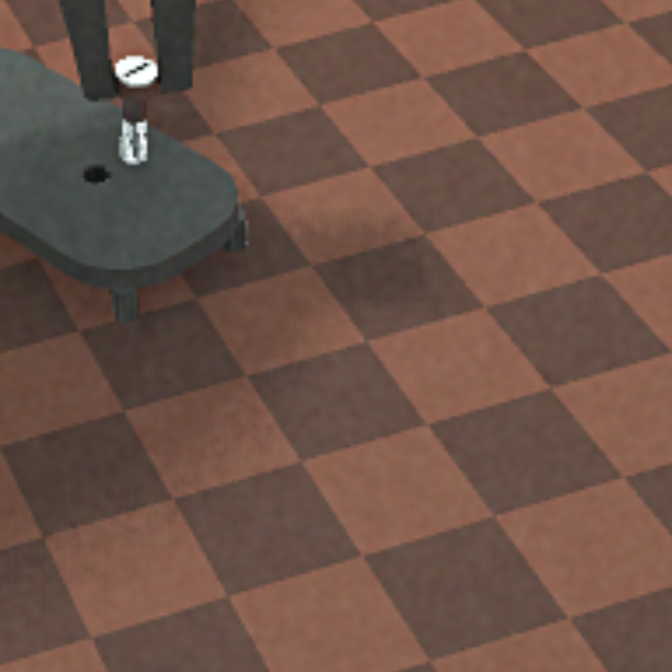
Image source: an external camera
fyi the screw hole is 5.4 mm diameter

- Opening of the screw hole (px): (96,173)
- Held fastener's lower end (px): (132,156)
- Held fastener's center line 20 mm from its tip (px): (136,78)
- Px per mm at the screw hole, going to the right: 4.9
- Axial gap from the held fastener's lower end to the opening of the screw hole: 1.9 mm
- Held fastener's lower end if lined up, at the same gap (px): (95,165)
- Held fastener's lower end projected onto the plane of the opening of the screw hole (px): (133,164)

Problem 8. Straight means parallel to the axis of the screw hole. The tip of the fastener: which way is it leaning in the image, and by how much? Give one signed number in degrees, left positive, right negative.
7°

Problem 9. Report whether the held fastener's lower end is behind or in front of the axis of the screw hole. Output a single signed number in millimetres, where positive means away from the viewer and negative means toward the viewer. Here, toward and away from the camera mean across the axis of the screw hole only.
2.0

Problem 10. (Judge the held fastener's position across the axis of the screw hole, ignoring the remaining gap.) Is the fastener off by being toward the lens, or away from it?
Away from the lens, 2.0 mm.
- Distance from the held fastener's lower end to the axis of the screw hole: 8.1 mm
